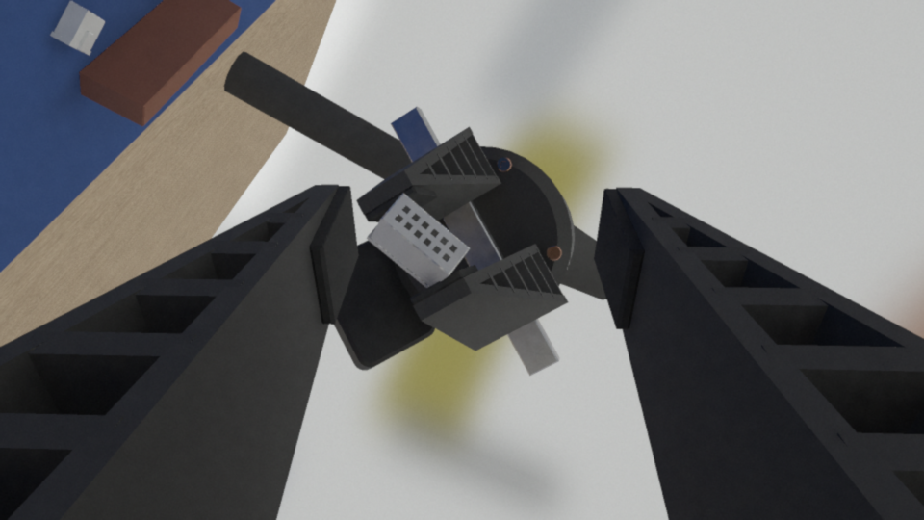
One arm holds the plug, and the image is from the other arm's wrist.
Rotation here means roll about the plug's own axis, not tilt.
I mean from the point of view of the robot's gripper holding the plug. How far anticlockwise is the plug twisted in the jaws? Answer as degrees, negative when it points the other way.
-22.9
